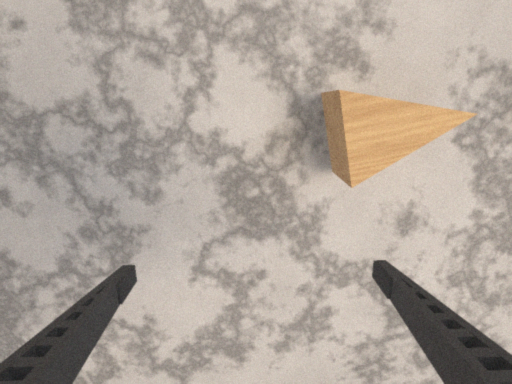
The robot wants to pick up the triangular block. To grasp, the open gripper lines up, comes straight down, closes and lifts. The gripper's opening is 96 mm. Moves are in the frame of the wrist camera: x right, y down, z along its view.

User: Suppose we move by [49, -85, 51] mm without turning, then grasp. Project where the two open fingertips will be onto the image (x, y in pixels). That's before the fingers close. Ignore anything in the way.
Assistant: [256, 101] and [422, 98]

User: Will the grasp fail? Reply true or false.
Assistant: true
